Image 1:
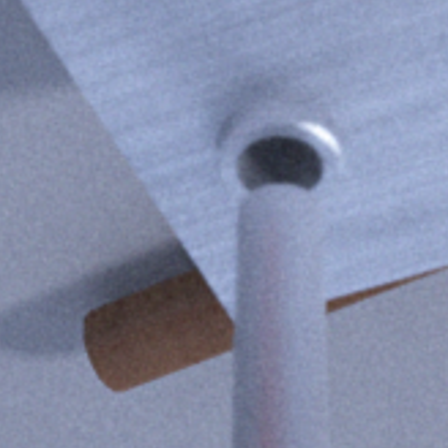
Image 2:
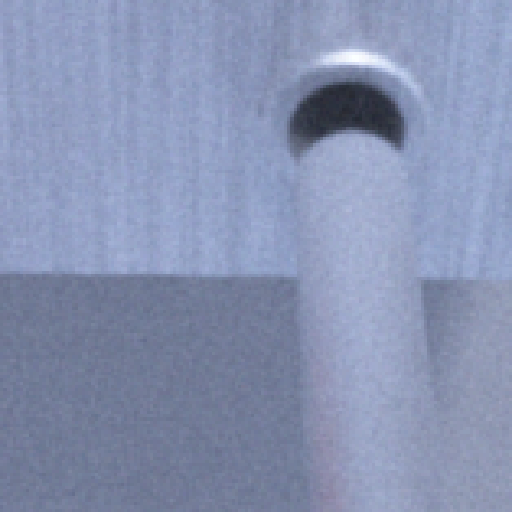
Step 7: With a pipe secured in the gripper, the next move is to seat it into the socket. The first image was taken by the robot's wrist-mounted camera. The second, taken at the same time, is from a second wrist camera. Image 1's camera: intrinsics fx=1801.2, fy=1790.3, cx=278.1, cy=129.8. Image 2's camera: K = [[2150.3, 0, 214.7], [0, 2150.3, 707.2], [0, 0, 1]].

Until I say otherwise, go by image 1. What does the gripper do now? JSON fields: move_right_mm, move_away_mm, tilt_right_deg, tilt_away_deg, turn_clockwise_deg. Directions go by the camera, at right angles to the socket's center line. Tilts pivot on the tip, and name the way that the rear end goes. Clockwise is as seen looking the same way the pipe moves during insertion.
{"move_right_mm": 0.0, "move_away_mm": 0.0, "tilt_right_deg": 0, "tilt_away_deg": 0, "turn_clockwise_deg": 0}
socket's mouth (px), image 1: (279, 168)
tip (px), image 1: (279, 214)
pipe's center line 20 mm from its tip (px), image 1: (279, 399)
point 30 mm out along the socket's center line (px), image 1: (279, 443)
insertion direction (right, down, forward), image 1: [0.00, -0.67, 0.74]
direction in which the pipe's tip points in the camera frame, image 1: [0.00, -0.67, 0.74]
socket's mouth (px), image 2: (346, 134)
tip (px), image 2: (350, 183)
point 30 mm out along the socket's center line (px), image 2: (368, 424)
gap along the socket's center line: 6 mm
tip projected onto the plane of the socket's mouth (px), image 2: (346, 134)
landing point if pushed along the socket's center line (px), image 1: (279, 168)
